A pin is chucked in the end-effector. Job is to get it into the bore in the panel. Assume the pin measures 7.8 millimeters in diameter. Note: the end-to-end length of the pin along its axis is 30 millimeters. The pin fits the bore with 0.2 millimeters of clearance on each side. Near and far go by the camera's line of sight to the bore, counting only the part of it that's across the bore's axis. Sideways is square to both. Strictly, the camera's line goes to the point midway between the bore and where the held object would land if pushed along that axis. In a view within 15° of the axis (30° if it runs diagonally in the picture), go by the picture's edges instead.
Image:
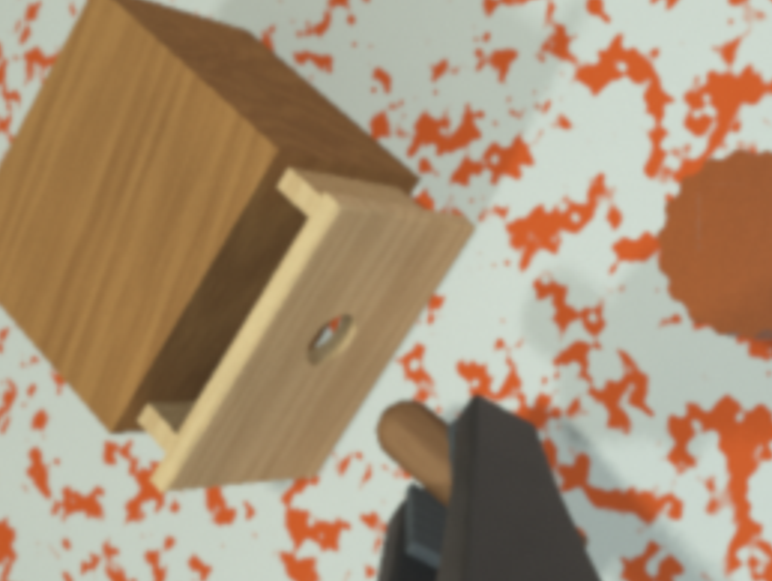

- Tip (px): (386, 413)
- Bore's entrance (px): (331, 340)
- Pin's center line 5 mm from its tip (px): (414, 436)
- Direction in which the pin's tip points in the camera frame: [-0.71, -0.52, 0.48]
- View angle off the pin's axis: 62.7°
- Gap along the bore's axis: 14 mm
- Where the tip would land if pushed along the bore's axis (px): (319, 346)
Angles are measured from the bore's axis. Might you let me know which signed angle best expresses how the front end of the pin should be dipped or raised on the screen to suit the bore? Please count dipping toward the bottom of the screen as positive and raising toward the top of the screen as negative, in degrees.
-4.0°
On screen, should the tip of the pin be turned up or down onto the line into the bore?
up
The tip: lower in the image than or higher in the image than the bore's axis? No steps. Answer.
Lower
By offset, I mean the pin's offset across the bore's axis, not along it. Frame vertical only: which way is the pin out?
Toward the bottom
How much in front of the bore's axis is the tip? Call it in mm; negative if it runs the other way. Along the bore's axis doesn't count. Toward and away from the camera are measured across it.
1
